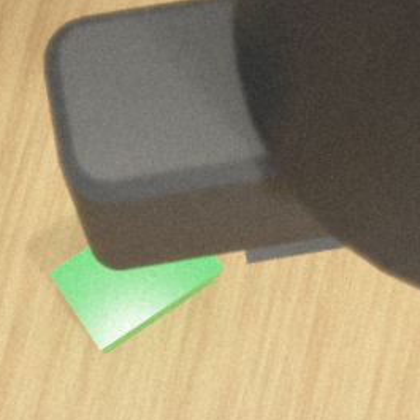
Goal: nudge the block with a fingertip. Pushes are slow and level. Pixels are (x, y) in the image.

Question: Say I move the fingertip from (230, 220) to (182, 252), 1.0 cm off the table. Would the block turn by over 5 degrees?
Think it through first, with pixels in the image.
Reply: In the image, it goes mostly left.
The center of mass is at (136, 277).
The push's line passes through the center of mass.
Pushing left, through the center of mass, slides it with almost no turn.
Answer: No
